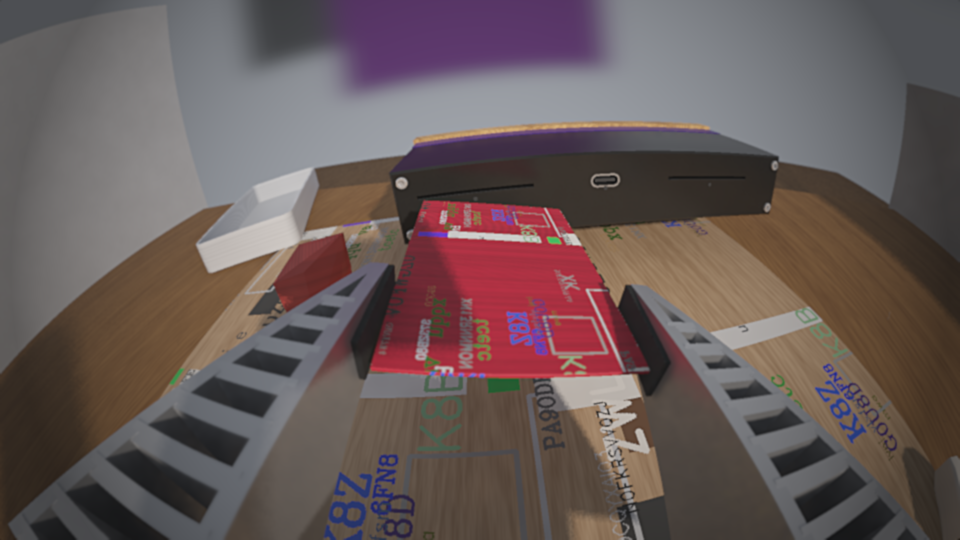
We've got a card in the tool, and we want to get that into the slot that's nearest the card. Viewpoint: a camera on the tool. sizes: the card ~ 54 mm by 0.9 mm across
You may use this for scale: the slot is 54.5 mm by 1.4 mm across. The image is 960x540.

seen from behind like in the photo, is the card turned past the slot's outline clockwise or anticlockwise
clockwise
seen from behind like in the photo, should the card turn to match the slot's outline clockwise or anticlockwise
anticlockwise
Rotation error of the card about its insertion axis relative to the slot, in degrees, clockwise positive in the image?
+11
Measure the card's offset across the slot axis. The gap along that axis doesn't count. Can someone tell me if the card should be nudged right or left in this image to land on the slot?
It should be nudged left.
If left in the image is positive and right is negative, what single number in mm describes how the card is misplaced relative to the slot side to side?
-7.3 mm
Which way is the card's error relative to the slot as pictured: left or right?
Right
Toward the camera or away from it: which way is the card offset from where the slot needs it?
Toward
